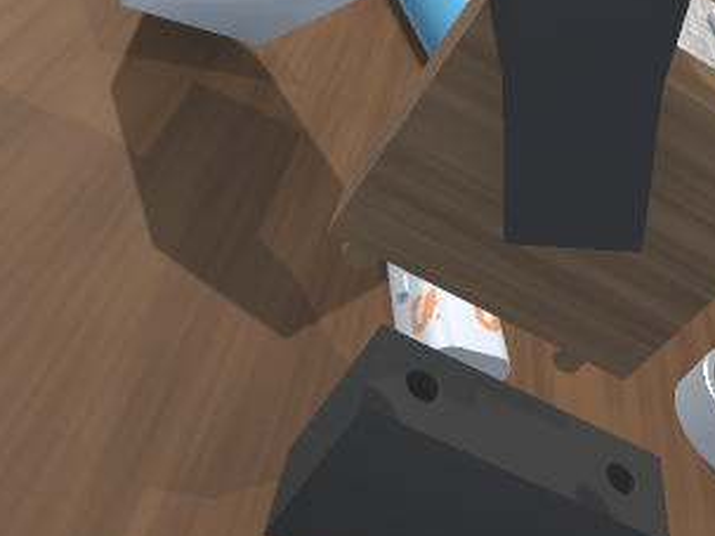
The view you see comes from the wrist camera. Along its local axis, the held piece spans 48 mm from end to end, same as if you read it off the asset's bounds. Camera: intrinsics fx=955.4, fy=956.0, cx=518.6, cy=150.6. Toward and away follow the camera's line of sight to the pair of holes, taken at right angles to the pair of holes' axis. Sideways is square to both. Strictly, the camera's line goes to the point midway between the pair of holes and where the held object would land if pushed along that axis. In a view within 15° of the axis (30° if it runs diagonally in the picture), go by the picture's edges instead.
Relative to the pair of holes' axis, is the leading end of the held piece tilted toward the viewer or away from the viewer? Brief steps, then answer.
If it were straight, the held piece would be seen about 53° from end-on
It's seen about 48° from end-on
Its back end leans 53 - 48 = 5° toward the viewer, so its leading end points away from the viewer
Final answer: Away
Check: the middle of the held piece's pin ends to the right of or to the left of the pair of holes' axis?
Left
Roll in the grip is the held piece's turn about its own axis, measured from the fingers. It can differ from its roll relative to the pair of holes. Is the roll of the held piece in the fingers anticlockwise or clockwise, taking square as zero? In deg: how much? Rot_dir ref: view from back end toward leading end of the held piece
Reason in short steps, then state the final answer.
Across its leading end, its midline runs from (340,251) to (575,368)
Square in the fingers, that would run from (340,251) to (575,368)
So it's rolled about 0°
Final answer: 0 deg
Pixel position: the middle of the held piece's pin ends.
(462,311)
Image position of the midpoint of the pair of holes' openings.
(526,433)
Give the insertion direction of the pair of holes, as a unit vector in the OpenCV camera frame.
[-0.53, 0.71, 0.45]
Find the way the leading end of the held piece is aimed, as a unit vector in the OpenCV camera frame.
[-0.53, 0.66, 0.53]
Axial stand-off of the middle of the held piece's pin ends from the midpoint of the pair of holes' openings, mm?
8.9 mm
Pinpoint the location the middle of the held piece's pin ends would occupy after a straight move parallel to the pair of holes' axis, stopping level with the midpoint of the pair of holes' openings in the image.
(430,351)
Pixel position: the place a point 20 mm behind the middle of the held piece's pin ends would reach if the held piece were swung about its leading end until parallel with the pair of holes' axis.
(541,212)
